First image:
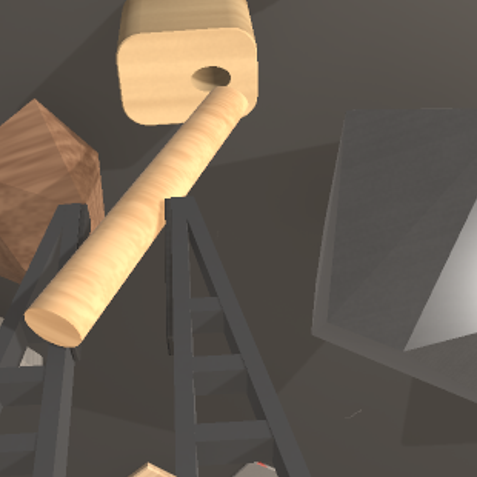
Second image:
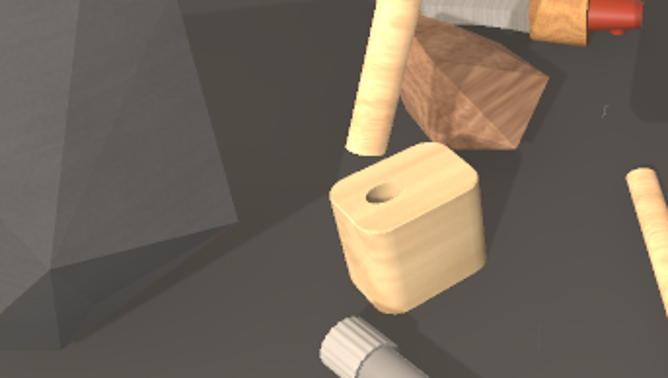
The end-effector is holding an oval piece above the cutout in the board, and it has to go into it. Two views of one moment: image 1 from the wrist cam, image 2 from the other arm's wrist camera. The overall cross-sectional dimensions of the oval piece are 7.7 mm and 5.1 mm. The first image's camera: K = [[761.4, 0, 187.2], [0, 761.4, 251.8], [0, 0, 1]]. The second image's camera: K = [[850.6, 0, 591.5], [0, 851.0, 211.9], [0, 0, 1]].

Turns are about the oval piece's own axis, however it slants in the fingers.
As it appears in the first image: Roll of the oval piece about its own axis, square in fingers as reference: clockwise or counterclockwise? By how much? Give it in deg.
clockwise, 18.9°

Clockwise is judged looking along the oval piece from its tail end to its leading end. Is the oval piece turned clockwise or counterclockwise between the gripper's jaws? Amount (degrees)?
clockwise, 18.9°
